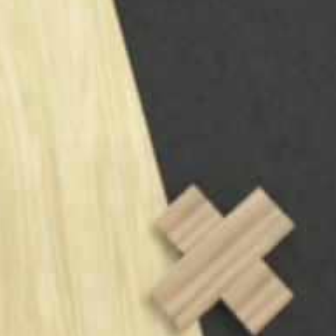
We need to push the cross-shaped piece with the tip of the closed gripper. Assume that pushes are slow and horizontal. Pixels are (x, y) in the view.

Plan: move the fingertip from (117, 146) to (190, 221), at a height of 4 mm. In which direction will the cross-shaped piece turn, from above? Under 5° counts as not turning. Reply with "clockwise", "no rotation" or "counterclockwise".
no rotation
